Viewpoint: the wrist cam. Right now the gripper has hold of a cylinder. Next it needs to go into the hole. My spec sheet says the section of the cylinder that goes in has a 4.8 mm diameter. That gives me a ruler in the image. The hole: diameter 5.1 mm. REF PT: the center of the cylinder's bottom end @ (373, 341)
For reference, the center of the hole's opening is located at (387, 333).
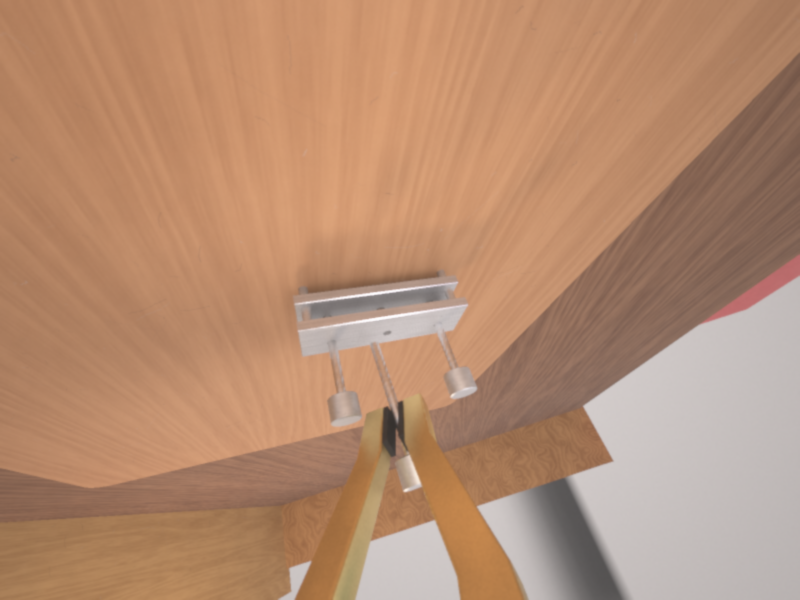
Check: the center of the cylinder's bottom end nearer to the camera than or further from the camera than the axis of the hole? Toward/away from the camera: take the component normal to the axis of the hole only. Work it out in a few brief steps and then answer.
Tip at (373, 341), hole at (387, 333)
Gap along the axis ≈ 6.7 mm
Pushed straight in, it lands at (370, 330)
Its miss has a component of 7.1 px nearer to the camera
Scale that way ≈ 0.81 px/mm
Offset = 7.1 / 0.81 = 8.8 mm
Answer: Nearer
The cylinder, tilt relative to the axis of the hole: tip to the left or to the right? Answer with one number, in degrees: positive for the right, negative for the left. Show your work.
Tip at (373, 341)
50 mm back along its center line: (403, 434)
If it were straight, that would be at (398, 436)
The difference has a component of 6.0 px to the right
At about 2.19 px/mm, that's 6.0 / 2.19 = 2.7 mm
Its rear end leans asin(2.7 / 50) = 3° that way, so its tip points to the left
Answer: -3
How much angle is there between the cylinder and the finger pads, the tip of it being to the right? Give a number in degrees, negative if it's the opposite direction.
-3
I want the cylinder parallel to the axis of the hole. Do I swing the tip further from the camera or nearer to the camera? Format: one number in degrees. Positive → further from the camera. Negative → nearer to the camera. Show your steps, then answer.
If it were straight, the cylinder would be seen about 65° from end-on
It's seen about 64° from end-on
Its rear end leans 65 - 64 = 1° nearer to the camera, so its tip points further from the camera
Answer: -1
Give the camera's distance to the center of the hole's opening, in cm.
19.6 cm
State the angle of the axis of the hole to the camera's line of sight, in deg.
64°
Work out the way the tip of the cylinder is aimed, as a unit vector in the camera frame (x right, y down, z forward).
[-0.32, -0.79, 0.52]
